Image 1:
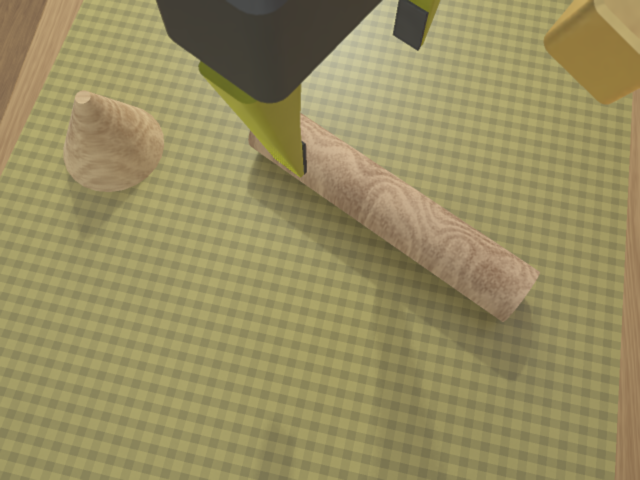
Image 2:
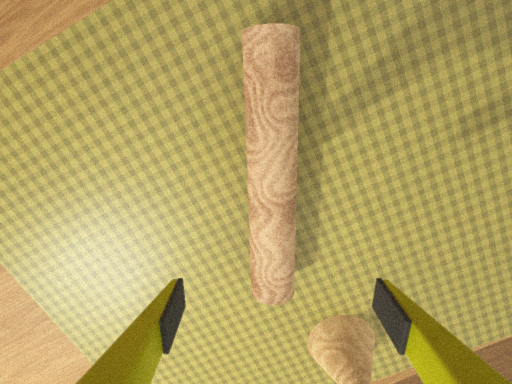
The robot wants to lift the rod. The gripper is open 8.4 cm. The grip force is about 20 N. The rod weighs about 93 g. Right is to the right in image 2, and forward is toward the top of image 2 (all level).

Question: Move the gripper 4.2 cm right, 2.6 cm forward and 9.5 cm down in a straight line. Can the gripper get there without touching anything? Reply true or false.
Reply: false
